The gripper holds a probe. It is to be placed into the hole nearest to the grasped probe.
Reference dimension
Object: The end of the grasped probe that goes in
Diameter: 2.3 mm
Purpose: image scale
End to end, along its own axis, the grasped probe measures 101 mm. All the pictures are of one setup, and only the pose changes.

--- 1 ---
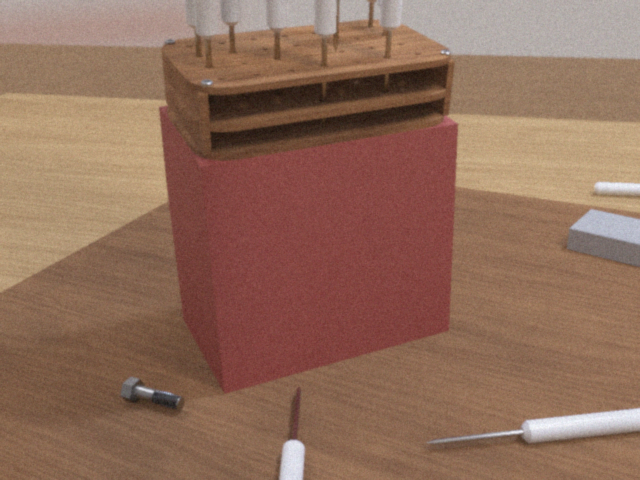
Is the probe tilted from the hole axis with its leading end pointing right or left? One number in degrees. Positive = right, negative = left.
0.3

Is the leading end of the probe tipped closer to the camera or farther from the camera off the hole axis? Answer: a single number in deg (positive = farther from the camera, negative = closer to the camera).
0.1

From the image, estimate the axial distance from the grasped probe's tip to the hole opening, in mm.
0

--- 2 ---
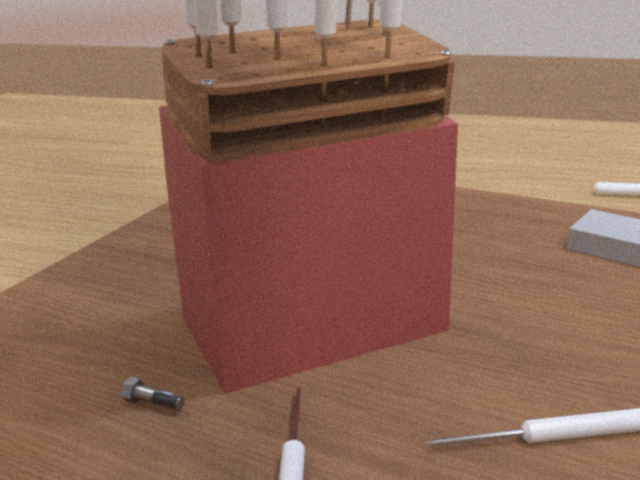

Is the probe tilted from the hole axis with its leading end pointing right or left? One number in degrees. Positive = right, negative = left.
-2.8

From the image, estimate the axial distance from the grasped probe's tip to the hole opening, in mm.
9

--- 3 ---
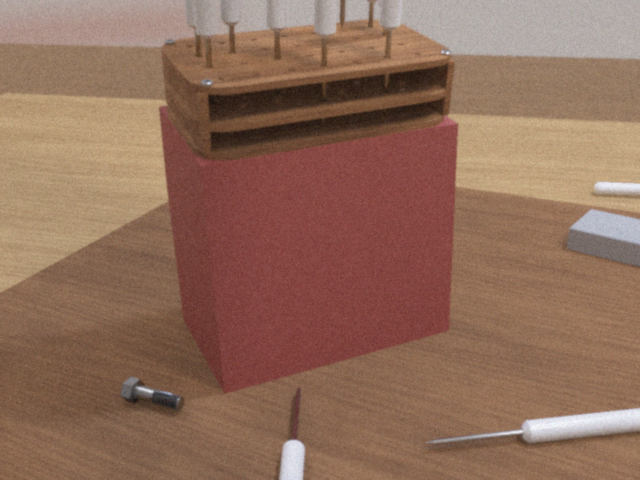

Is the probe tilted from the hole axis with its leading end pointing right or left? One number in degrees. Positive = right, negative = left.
0.0

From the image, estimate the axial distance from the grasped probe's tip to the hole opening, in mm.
9

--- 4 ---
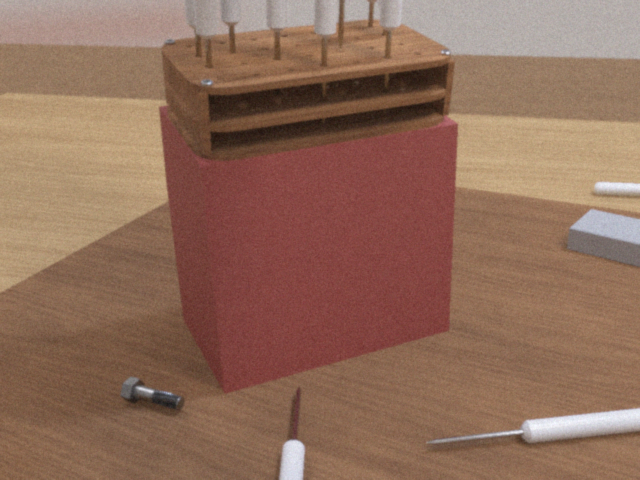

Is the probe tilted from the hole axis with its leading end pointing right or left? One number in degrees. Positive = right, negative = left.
0.0

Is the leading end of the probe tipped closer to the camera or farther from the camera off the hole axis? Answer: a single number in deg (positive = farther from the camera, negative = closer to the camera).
0.0

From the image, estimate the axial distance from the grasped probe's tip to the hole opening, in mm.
1

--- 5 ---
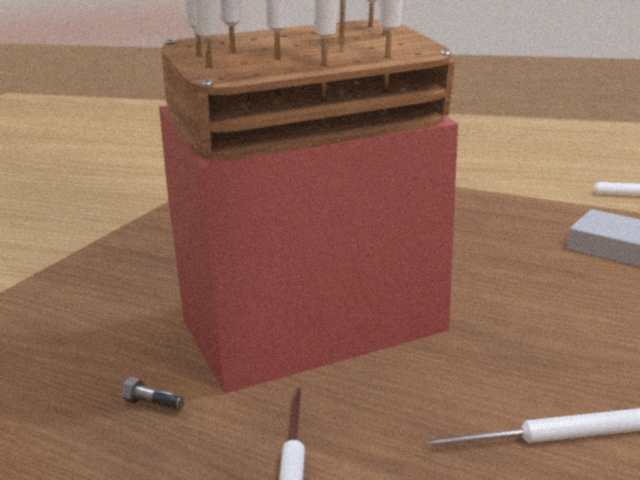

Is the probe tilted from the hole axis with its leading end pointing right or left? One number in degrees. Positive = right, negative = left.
0.0

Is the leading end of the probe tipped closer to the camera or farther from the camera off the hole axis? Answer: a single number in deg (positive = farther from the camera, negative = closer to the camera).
0.0

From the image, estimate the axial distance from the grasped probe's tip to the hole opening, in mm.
0

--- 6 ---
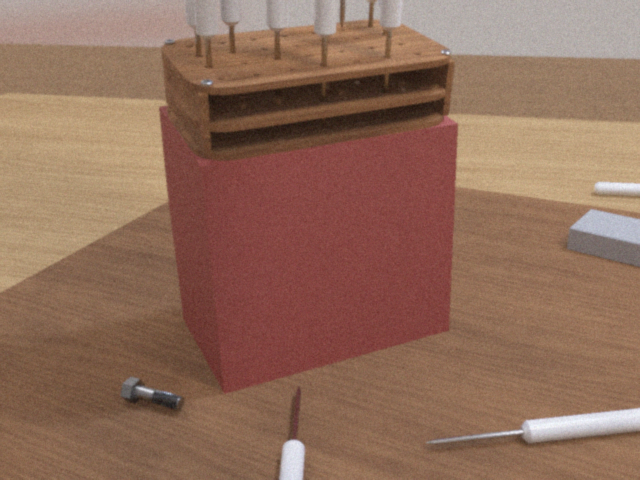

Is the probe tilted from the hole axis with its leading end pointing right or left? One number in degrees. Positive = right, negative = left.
-0.2

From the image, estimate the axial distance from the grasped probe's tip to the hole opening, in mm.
10

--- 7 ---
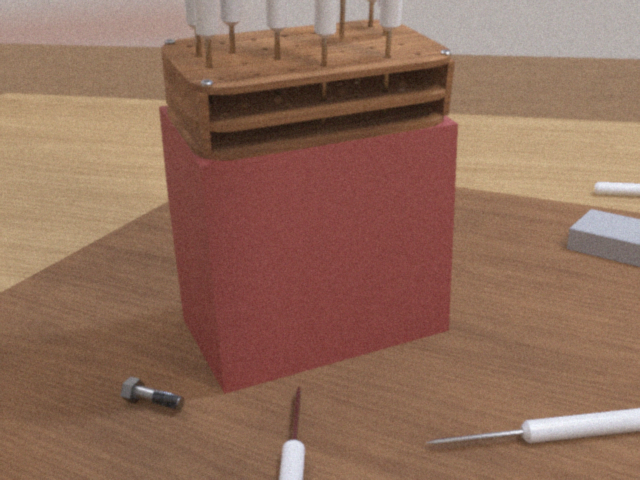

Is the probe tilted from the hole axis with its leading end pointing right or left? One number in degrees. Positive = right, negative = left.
0.0

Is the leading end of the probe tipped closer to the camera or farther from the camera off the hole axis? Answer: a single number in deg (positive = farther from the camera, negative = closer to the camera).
0.0

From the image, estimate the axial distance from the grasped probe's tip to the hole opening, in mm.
4

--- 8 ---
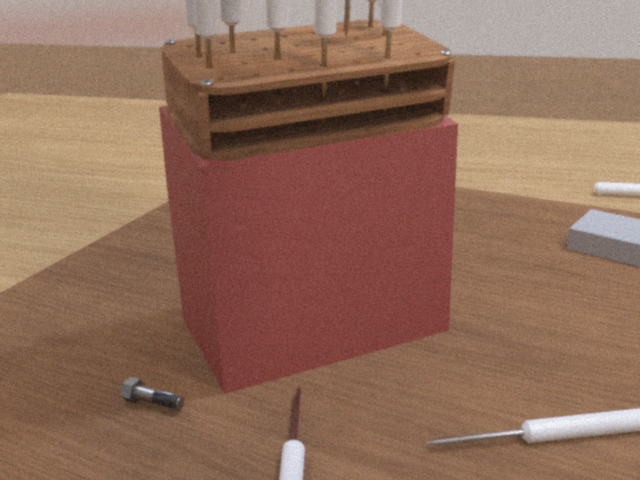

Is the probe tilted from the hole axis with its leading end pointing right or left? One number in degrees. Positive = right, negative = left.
-0.8

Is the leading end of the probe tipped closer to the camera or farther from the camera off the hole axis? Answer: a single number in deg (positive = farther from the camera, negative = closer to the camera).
2.3

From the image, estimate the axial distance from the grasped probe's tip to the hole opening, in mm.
7
